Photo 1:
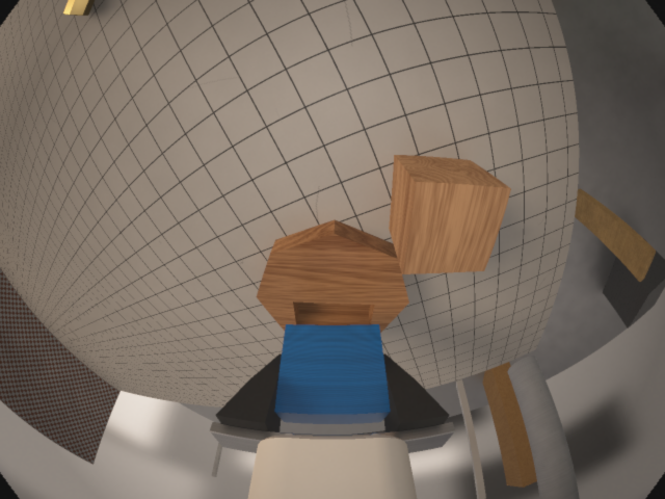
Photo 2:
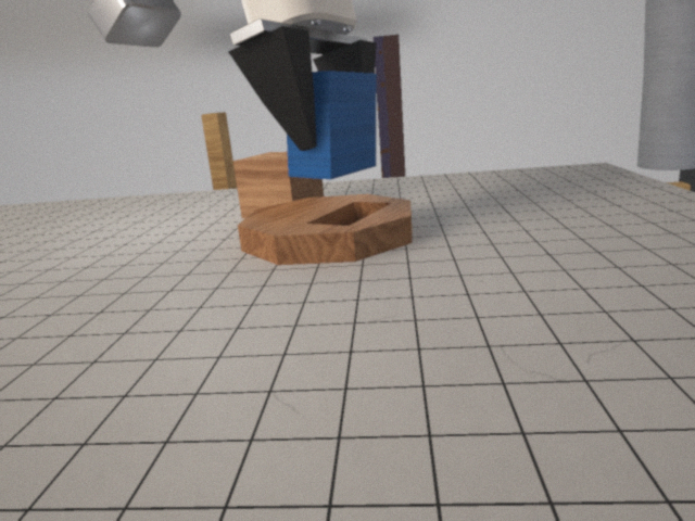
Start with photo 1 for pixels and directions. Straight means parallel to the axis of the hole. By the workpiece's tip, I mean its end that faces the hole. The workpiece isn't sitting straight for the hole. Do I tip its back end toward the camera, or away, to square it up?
Toward

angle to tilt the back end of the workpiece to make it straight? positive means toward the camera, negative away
+4°

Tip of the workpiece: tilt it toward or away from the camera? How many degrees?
Away, 4°

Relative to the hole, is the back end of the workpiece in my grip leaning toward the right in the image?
Yes

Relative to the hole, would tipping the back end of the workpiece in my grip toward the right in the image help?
No

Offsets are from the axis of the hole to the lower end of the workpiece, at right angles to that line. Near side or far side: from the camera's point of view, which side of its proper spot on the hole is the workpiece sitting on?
Near side

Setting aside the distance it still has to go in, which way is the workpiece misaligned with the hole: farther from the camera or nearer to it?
Nearer

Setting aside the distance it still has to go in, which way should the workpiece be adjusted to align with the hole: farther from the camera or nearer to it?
Farther
